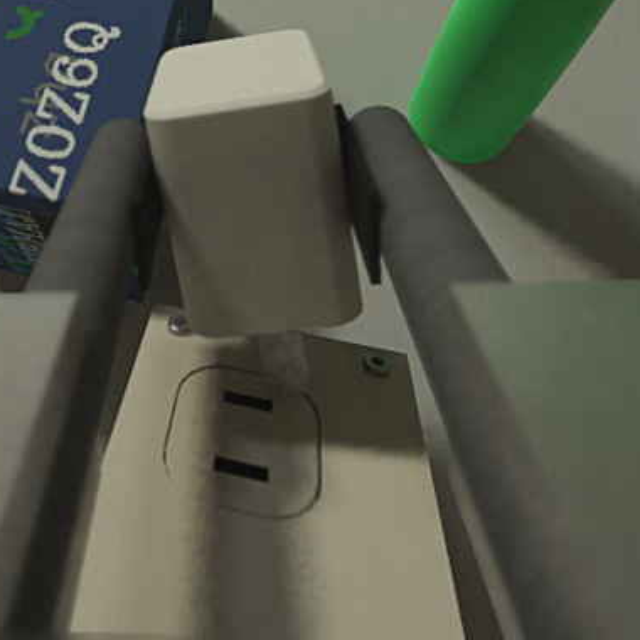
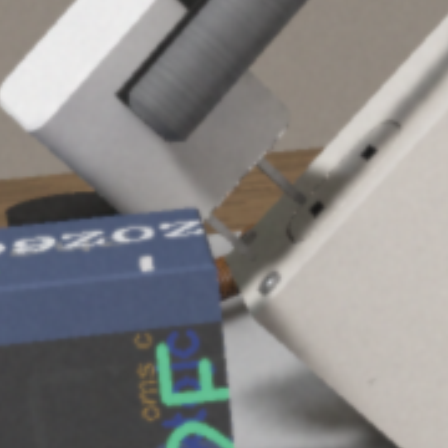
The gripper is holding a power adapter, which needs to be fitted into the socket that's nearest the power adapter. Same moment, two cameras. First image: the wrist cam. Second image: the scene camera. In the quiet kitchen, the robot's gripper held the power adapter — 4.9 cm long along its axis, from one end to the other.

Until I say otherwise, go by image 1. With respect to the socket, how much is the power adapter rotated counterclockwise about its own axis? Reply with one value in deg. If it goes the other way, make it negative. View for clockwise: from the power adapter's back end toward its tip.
6

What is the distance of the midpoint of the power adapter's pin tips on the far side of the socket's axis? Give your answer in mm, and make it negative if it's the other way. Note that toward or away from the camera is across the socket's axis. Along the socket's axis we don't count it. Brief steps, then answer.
Image 1: tip at (286, 363), socket at (244, 433)
Image 2: tip at (273, 225), socket at (342, 180)
Let g be the gap along the axis, d the offset away from image 1's camera, and s the offset to the right in image 1
s ≈ 4.4 mm
In image 1 it looks 10.9 mm out along the axis: 0.74 g + 0.67 d - 0.02 s = 10.9
In image 2 it looks 13.5 mm across the axis (down is positive): 1.0 d - 0.08 s = 13.5
Solving: g = 2.3 mm, d = 13.9 mm
=> 13.9

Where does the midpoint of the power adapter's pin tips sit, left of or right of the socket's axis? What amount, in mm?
right, 4.4 mm

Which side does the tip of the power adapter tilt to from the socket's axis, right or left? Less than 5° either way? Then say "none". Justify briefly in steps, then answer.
Tip at (286, 363)
30 mm back along its center line: (256, 189)
If it were straight, that would be at (314, 189)
The difference has a component of 57.9 px left
At about 7.0 px/mm, that's 57.9 / 7.0 = 8.3 mm
Its back end leans asin(8.3 / 30) = 16° that way, so its tip points right
=> right

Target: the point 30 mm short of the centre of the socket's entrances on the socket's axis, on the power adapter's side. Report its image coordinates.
(272, 243)

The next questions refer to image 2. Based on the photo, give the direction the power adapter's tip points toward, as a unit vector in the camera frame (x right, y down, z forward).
[0.66, 0.59, 0.47]

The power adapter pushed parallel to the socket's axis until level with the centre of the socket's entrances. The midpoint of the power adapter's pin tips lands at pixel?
(283, 234)

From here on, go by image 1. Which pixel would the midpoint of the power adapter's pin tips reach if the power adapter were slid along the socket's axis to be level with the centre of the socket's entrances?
(284, 375)
